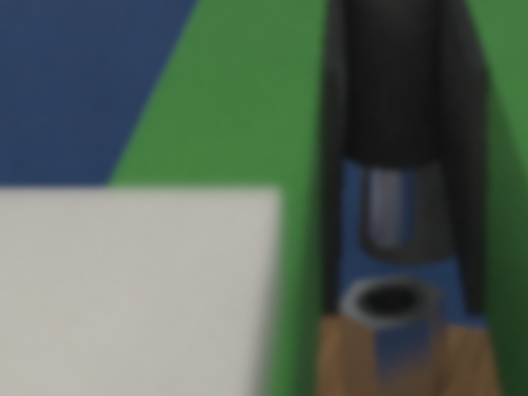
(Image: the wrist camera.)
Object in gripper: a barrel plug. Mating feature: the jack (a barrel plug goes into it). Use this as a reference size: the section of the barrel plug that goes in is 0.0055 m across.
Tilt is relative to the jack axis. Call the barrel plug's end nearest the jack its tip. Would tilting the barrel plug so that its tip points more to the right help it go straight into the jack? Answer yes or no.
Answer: yes

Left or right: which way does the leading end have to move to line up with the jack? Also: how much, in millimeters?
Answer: 0.6 mm left

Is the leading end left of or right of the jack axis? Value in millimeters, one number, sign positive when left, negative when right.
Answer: -0.6
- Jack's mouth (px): x=391, y=300
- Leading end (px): x=391, y=240
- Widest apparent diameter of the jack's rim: 52 px
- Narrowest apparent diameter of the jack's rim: 27 px
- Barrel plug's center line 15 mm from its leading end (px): x=392, y=119
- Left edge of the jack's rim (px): x=365, y=302
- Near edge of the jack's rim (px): x=392, y=314
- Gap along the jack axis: 7.6 mm
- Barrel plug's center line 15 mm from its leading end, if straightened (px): x=383, y=120
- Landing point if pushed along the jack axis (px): x=395, y=298
